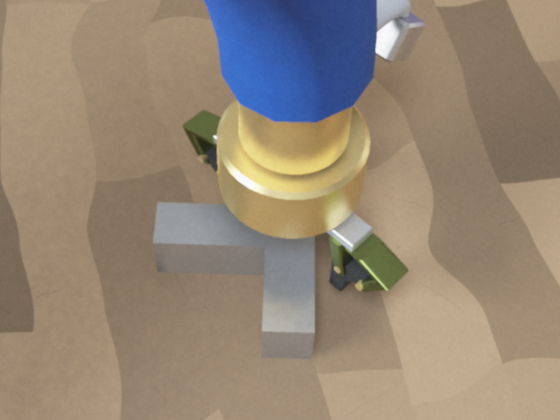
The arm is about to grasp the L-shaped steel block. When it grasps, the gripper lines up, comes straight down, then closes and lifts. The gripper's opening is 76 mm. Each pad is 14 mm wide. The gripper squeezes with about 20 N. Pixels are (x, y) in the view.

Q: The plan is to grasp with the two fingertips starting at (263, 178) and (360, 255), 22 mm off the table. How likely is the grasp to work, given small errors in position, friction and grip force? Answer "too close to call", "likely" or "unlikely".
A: unlikely
